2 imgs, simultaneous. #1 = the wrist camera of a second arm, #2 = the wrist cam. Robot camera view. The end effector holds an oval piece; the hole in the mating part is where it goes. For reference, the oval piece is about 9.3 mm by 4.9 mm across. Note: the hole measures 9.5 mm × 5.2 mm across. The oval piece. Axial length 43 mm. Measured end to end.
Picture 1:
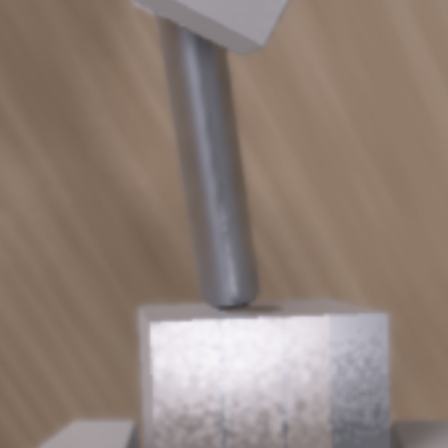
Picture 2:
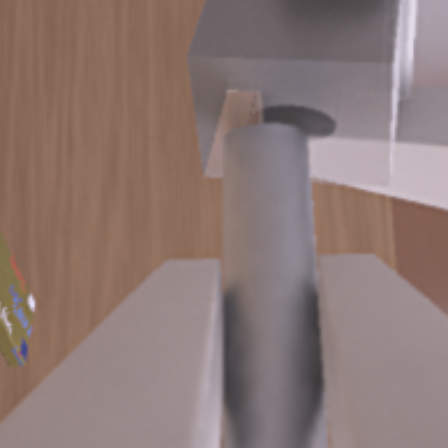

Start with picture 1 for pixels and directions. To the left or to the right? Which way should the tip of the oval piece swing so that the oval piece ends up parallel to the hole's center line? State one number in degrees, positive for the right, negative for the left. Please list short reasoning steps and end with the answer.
Tip at (231, 296)
10 mm back along its center line: (212, 173)
If it were straight, that would be at (226, 171)
The difference has a component of 14.0 px to the left
At about 12.59 px/mm, that's 14.0 / 12.59 = 1.1 mm
Its back end leans asin(1.1 / 10) = 6° that way, so its tip points to the right
=> -6
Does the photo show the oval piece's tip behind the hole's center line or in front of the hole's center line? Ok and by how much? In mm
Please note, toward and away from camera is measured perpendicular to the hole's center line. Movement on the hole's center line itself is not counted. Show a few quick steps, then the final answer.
Picture 1: tip at (231, 296), hole at (250, 308)
Picture 2: tip at (265, 136), hole at (292, 124)
Let g be the gap along the axis, d the offset away from picture 1's camera, and s the offset to the right in picture 1
s ≈ -1.5 mm
In picture 1 it looks 1.0 mm out along the axis: 1.0 g + 0.06 d = 1.0
In picture 2 it looks -2.6 mm across the axis (right is positive): -1.0 d - 0.07 s = -2.6
Solving: g = 0.8 mm, d = 2.7 mm
=> 2.7 mm behind
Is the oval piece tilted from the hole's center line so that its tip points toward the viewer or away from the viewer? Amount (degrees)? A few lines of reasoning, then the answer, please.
If it were straight, the oval piece would be seen about 87° from end-on
It's seen about 77° from end-on
Its back end leans 87 - 77 = 10° toward the viewer, so its tip points away from the viewer
=> 10° away
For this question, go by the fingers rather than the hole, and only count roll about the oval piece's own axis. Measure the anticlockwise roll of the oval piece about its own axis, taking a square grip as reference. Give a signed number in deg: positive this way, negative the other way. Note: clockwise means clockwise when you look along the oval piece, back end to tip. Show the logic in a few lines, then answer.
Across its tip, its midline runs from (201, 301) to (260, 291)
Square in the fingers, that would run from (201, 301) to (260, 291)
So it's rolled about 0°
=> 0
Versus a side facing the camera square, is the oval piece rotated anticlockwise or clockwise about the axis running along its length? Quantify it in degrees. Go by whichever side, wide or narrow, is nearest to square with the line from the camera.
3° anticlockwise
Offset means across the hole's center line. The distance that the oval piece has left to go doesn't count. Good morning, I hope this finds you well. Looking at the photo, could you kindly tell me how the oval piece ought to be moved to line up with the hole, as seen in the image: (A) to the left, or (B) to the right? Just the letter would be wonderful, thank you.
B
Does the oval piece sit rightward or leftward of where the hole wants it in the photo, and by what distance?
Leftward, 1.5 mm
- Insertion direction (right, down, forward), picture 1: [0.03, 0.99, 0.14]
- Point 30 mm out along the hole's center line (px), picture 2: (247, 343)
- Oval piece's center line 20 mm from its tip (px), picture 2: (270, 290)
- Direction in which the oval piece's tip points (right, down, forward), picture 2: [-0.01, -0.81, 0.59]
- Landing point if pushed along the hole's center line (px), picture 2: (266, 131)
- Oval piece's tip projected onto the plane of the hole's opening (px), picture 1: (231, 307)
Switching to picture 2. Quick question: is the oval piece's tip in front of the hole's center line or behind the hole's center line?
Behind
